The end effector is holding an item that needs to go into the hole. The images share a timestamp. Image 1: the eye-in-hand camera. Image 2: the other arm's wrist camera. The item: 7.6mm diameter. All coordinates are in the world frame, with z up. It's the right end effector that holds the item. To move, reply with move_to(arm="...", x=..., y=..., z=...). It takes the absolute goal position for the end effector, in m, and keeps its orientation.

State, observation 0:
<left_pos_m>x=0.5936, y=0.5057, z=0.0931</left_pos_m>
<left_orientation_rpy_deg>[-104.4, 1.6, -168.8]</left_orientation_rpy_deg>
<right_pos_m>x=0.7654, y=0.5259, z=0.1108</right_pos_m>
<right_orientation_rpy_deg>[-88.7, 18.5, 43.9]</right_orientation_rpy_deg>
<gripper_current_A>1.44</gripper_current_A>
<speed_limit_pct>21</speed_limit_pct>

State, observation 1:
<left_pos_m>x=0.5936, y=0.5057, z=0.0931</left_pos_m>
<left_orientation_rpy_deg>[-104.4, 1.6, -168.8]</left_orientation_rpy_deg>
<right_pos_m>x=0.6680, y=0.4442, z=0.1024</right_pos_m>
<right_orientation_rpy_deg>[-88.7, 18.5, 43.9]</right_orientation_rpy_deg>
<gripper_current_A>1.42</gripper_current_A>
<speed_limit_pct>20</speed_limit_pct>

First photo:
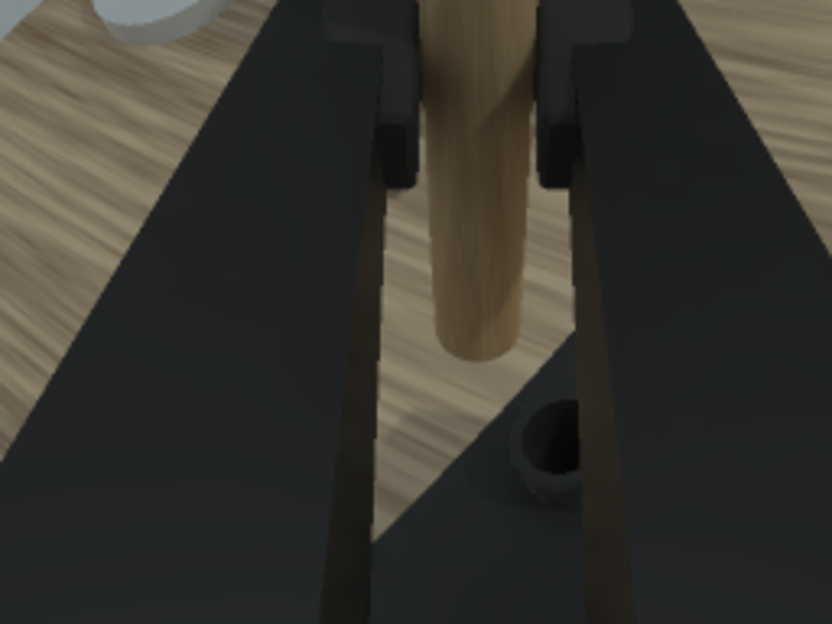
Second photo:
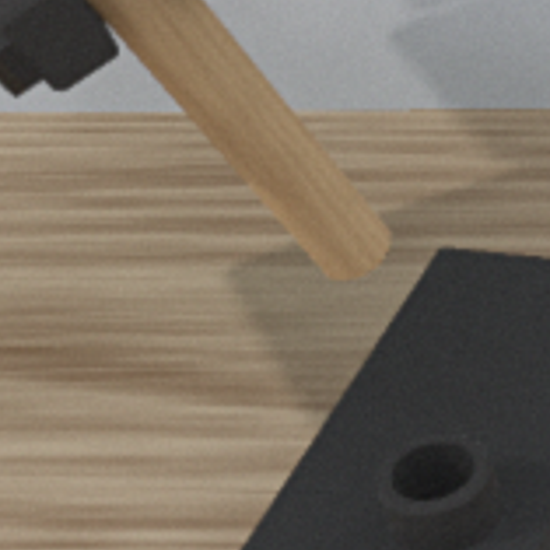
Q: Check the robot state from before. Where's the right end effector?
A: x=0.6680, y=0.4442, z=0.1024

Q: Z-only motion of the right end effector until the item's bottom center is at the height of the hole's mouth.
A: move_to(arm="right", x=0.6680, y=0.4442, z=0.0737)

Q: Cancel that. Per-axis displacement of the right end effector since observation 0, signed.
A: x=-0.0974, y=-0.0817, z=-0.0084

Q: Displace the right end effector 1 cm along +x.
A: move_to(arm="right", x=0.6780, y=0.4442, z=0.1024)
